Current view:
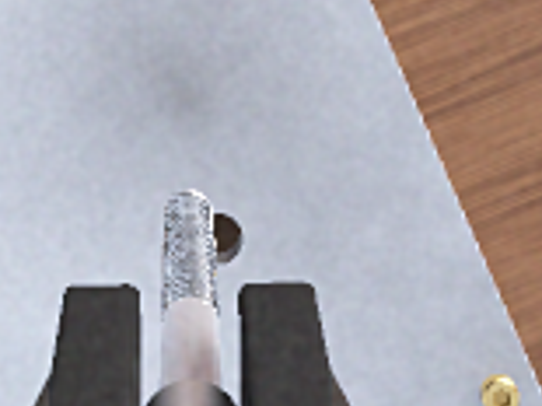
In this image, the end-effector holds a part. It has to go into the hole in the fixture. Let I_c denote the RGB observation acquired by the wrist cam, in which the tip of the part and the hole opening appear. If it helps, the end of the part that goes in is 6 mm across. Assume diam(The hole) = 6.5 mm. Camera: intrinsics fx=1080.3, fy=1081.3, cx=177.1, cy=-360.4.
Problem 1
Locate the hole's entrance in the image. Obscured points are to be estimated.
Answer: (218, 238)
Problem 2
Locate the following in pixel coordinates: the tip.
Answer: (188, 212)
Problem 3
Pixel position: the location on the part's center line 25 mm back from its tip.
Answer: (190, 358)
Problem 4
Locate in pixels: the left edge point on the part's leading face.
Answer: (164, 214)
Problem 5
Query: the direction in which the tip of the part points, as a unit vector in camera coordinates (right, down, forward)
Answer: [0.00, -0.03, 1.00]
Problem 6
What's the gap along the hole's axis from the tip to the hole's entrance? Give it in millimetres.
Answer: 18.9 mm
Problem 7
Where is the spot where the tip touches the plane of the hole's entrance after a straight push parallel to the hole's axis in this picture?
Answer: (187, 162)
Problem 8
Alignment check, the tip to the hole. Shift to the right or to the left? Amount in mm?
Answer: right, 3.6 mm
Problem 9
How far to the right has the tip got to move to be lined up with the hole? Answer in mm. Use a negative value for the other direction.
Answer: 3.6
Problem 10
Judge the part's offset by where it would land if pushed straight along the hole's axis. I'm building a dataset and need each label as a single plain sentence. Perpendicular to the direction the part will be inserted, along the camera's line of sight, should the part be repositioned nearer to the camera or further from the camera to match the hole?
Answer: It should be repositioned further from the camera.
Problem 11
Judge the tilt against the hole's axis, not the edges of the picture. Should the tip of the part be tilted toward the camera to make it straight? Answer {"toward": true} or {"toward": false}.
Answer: {"toward": false}
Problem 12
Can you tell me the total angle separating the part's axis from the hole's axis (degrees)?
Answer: 11°
